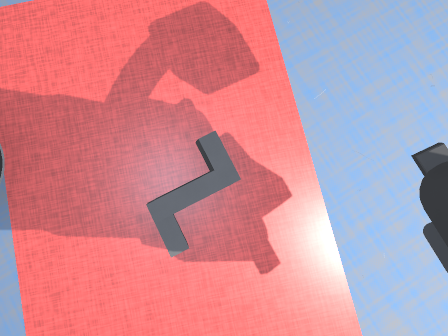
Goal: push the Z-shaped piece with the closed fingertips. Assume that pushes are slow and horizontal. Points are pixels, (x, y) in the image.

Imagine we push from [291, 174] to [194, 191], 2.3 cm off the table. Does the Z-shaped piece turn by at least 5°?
Yes.
